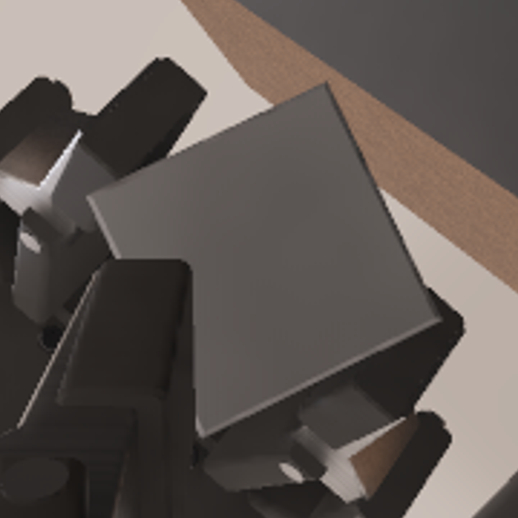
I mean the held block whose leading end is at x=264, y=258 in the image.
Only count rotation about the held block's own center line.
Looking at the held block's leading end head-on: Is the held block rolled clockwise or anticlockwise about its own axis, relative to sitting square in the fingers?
Clockwise
